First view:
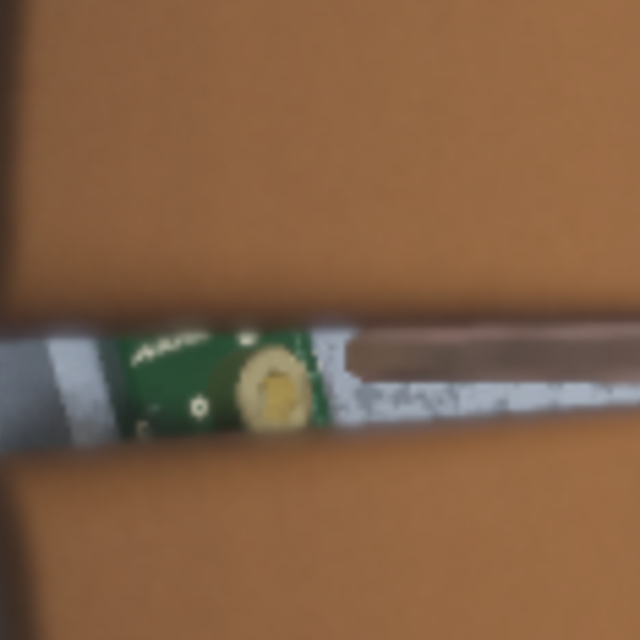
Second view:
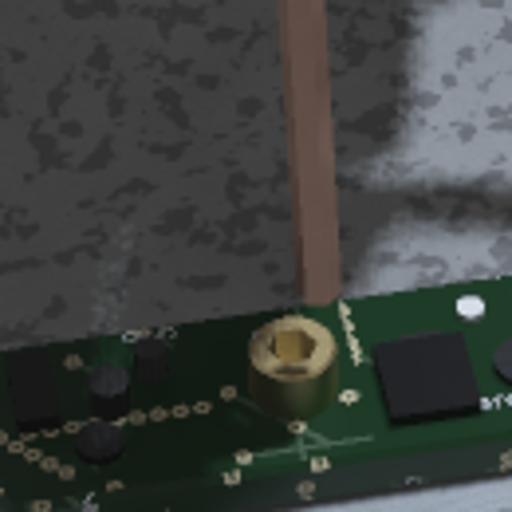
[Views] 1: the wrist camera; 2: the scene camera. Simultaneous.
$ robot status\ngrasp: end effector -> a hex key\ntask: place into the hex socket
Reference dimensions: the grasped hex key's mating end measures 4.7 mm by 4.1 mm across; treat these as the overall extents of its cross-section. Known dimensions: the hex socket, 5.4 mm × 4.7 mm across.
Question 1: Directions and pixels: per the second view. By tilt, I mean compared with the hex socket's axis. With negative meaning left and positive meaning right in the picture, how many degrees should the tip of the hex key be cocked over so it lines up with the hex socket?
-2°

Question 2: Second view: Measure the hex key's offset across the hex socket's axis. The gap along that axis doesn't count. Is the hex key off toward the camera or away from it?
toward

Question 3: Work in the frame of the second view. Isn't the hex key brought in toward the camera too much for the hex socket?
Yes

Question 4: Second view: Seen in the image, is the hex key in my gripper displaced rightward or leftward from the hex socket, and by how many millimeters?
Rightward, 3.0 mm

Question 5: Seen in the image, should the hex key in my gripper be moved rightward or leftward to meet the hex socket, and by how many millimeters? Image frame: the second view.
Leftward, 3.0 mm

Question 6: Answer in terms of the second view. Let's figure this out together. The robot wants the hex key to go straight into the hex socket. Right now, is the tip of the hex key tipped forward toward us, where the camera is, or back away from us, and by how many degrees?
Forward toward us, 5 degrees.

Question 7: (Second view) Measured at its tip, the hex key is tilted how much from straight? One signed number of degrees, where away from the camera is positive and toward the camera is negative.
-5°

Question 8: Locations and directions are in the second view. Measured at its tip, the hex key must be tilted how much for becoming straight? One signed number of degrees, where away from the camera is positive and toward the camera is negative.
+5°
